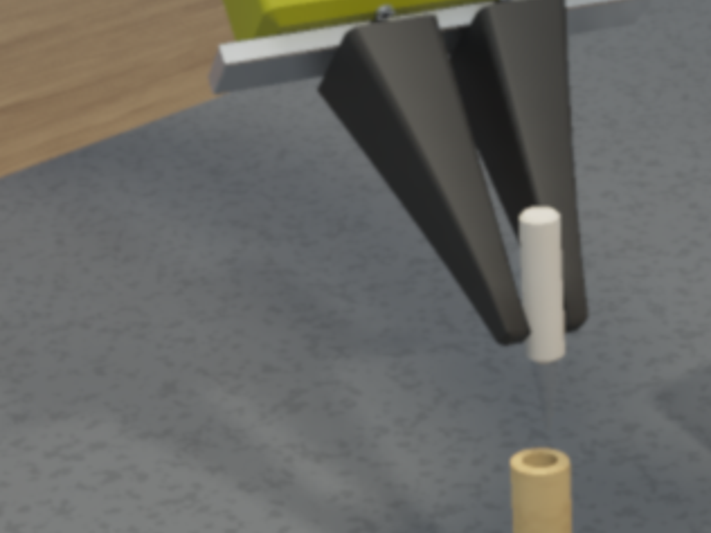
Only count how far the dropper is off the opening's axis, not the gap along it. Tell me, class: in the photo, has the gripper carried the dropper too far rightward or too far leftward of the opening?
It has carried it too far rightward.

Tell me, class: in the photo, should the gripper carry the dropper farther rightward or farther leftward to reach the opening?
It should carry it farther leftward.

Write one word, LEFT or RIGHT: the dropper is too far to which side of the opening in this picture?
RIGHT
